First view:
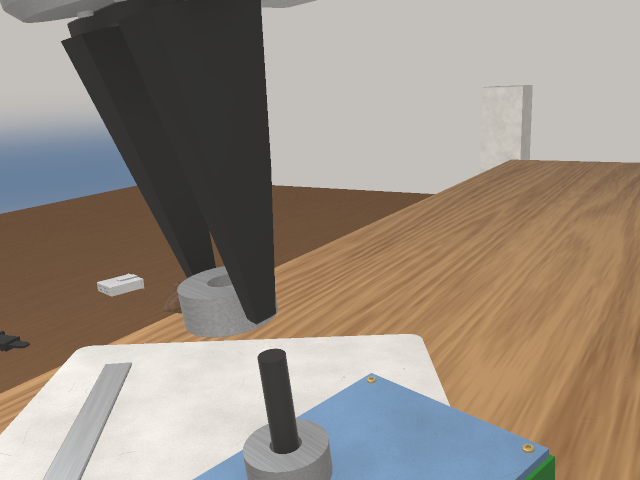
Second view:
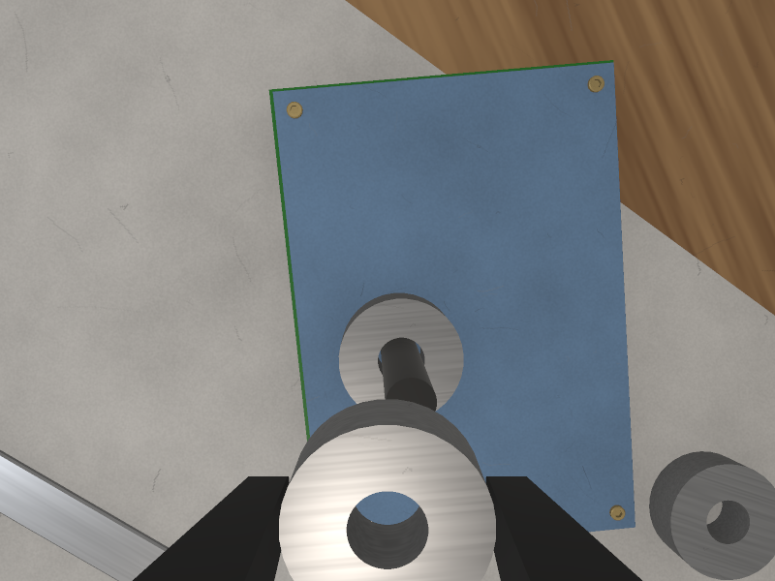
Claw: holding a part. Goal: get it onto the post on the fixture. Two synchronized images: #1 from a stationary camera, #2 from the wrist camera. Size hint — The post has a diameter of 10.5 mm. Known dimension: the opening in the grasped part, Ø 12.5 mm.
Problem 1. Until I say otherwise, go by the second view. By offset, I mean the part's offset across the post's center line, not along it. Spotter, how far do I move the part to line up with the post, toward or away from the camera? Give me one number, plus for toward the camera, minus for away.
+9.6 mm
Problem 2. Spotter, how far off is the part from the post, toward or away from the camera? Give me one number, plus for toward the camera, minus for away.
-9.6 mm
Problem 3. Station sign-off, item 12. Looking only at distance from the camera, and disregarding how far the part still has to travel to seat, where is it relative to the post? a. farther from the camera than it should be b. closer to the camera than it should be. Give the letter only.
a
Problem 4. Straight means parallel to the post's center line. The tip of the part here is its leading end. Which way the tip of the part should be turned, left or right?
It should be turned to the left.
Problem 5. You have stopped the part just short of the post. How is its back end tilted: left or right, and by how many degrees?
Left, 2°
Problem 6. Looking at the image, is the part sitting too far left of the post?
Yes
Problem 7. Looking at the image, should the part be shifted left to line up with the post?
No
